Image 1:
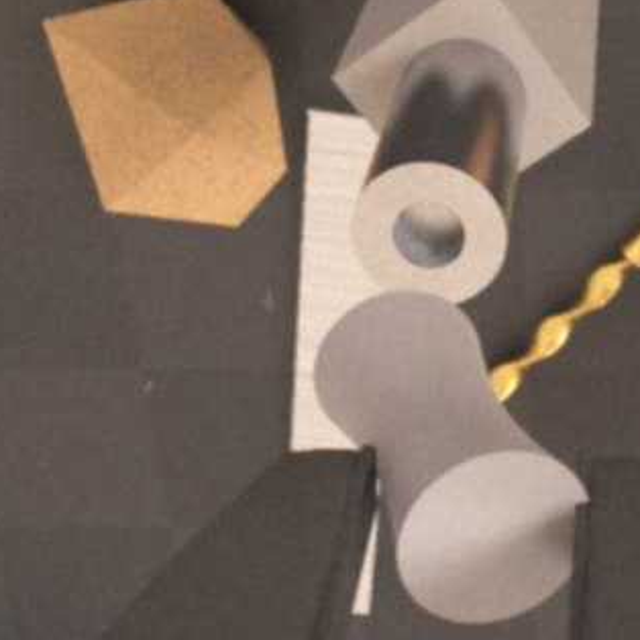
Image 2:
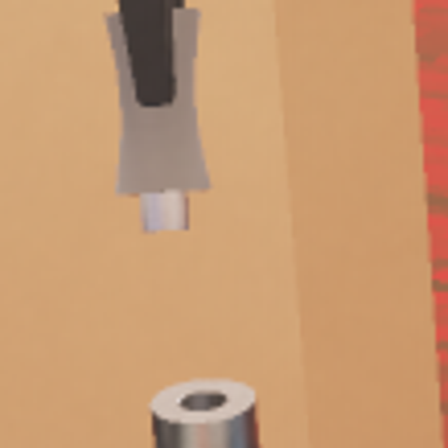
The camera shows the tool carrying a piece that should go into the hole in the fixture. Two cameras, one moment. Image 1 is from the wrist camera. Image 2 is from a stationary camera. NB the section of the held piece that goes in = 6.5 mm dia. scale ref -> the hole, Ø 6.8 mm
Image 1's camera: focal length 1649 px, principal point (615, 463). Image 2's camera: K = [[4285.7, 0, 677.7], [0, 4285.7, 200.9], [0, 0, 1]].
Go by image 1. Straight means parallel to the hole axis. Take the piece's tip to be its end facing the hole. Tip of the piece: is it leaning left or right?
Left.
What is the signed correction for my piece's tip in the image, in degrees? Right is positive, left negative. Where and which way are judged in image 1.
21°
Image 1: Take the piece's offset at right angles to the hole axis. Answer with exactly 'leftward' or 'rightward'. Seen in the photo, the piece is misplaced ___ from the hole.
leftward
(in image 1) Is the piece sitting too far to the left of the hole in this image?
Yes
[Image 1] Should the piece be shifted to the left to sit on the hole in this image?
No
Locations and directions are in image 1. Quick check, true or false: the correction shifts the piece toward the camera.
False
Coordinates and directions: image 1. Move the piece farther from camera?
Yes
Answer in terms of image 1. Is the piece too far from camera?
No
